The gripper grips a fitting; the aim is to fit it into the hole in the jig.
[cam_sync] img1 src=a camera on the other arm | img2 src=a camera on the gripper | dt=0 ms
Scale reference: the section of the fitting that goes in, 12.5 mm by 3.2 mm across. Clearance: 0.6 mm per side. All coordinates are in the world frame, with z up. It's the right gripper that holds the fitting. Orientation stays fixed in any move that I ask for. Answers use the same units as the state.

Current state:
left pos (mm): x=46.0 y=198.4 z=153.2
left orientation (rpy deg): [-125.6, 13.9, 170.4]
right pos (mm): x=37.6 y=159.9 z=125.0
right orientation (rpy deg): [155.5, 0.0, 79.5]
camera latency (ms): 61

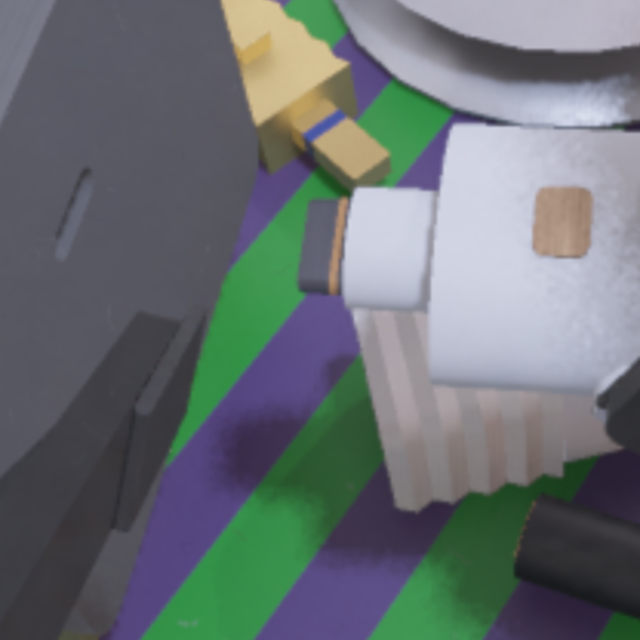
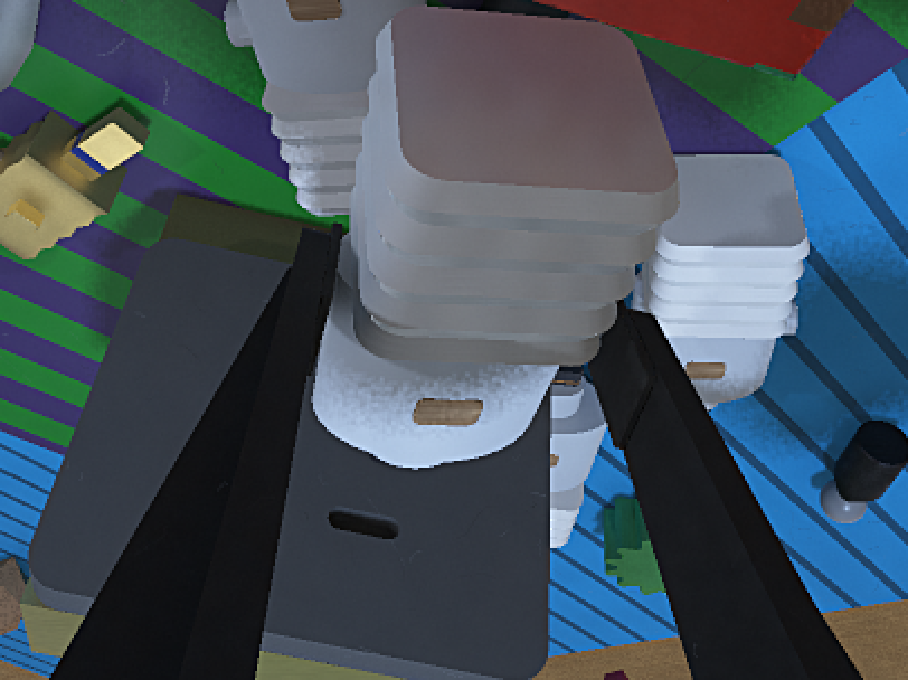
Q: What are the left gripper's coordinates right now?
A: x=46.0 y=198.4 z=153.2
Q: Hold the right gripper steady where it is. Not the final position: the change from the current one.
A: x=0.0 y=0.0 z=0.0
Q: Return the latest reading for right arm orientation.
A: [155.5, 0.0, 79.5]
